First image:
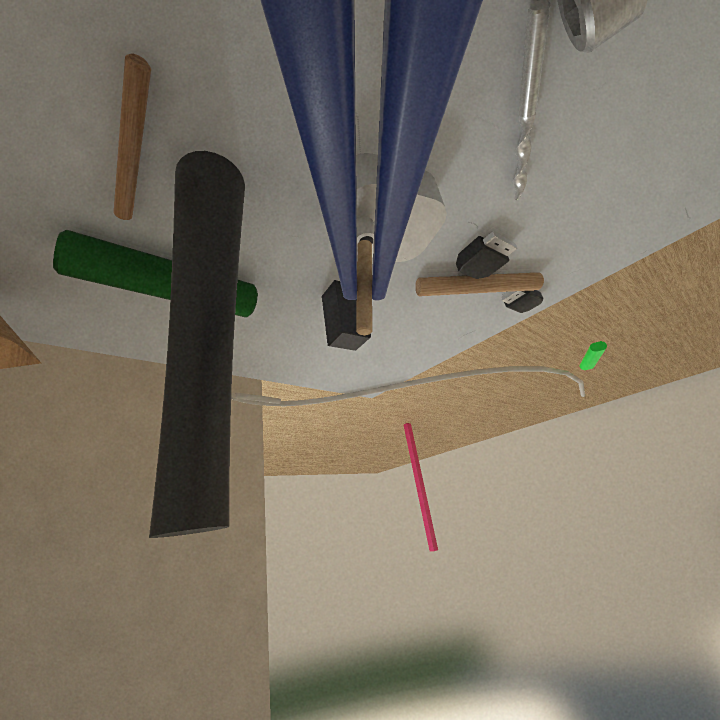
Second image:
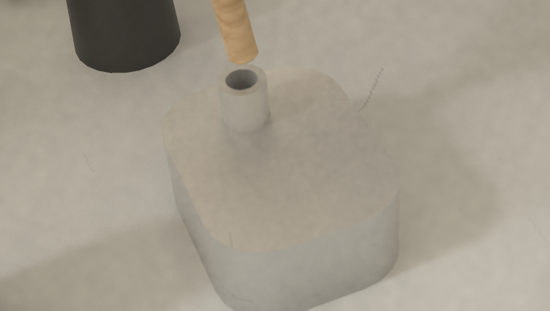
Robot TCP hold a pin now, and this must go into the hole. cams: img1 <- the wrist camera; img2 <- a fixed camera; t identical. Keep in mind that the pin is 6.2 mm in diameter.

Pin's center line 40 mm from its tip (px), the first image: (364, 326)
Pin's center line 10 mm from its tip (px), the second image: (231, 15)
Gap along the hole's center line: 0.36 cm
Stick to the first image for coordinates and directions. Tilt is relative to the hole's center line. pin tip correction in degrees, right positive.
-9
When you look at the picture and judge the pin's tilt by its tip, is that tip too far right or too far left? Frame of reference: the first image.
The tip is too far right.
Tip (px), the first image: (364, 244)
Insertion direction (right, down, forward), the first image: [-0.15, -0.89, 0.43]
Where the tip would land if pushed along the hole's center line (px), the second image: (245, 71)
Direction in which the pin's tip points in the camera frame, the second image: [0.22, 0.76, 0.62]
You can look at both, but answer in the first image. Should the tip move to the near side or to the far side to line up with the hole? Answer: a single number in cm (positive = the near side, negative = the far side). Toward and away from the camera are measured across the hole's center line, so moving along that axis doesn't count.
-0.25
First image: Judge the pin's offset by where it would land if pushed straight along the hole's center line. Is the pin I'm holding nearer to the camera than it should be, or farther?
It's nearer than it should be.
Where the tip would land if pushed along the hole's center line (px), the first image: (363, 237)
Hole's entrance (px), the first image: (366, 241)
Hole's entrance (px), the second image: (241, 79)
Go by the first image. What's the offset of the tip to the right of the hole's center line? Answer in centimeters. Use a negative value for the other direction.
-0.09
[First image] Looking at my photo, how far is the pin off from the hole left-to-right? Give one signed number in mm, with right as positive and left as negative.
-0.9 mm
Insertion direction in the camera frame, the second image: [0.07, 0.72, 0.69]
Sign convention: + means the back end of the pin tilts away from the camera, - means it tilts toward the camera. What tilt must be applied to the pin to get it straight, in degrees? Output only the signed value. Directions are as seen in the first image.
-2
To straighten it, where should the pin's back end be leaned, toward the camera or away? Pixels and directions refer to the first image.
It should be leaned toward the camera.
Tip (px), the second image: (243, 57)
